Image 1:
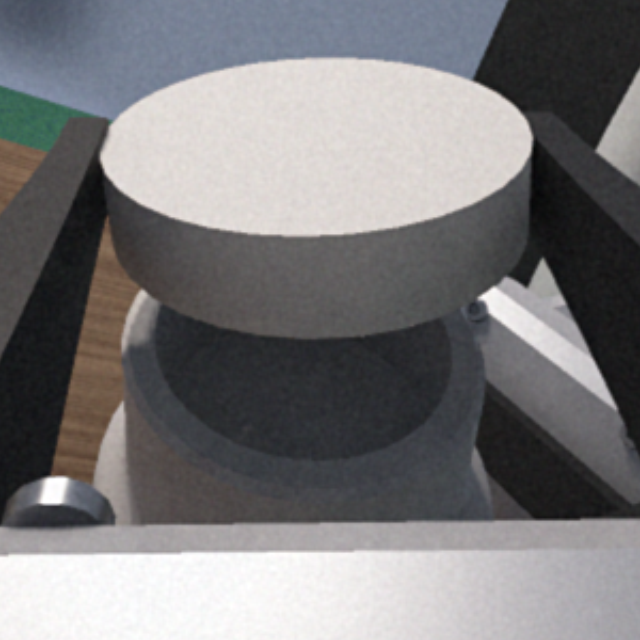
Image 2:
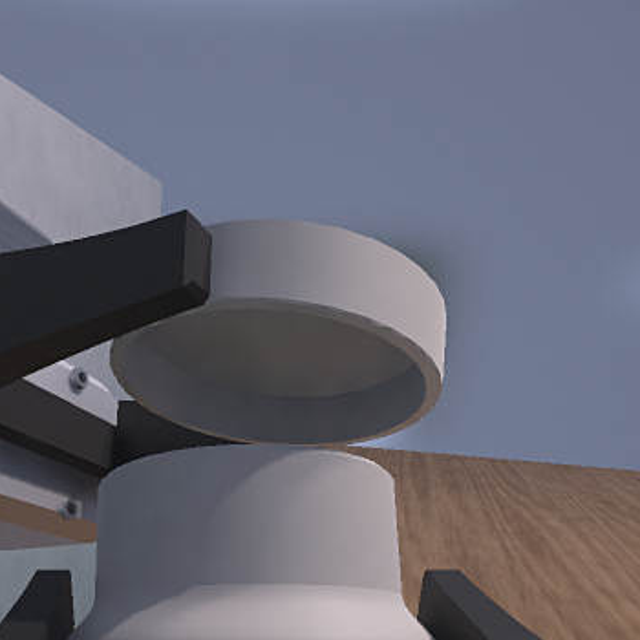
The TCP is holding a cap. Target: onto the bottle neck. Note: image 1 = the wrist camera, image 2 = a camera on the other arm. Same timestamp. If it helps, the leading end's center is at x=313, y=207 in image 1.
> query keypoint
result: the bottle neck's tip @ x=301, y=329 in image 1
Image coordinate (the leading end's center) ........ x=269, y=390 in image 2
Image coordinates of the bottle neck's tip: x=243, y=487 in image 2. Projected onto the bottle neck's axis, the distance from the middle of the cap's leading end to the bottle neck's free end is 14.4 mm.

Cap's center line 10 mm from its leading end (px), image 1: x=310, y=132
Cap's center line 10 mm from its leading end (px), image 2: x=276, y=331
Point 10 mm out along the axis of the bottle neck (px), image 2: x=241, y=425
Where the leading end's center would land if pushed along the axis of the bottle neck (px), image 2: x=271, y=480
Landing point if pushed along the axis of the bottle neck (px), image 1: x=306, y=298
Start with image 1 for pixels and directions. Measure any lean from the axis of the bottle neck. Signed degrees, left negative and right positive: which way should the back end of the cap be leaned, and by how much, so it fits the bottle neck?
+6°
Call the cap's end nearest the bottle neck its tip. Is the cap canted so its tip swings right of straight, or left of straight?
Right
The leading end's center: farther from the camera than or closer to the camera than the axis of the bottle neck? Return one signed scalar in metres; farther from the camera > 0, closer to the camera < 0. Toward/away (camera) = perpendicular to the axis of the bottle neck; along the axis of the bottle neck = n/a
0.005
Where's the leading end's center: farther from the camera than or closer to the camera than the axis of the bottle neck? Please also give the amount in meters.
0.005 m farther
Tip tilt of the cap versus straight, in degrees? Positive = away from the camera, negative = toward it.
-6°
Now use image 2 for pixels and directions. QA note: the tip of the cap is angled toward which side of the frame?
Left
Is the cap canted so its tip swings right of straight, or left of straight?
Left
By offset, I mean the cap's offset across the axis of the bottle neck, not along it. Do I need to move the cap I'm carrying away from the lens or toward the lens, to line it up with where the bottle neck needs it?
I need to move it away from the lens.
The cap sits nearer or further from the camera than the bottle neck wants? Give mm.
Nearer, 3 mm.
